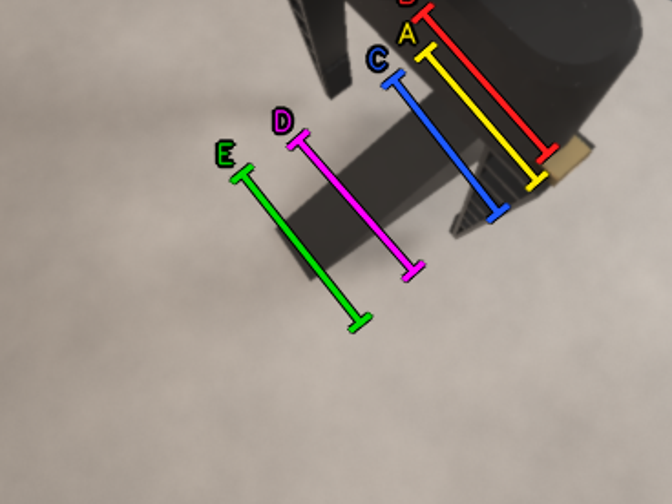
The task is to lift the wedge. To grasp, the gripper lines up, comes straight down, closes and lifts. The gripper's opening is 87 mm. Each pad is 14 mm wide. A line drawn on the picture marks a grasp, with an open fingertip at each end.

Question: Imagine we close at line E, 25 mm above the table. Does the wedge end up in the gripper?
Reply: No.
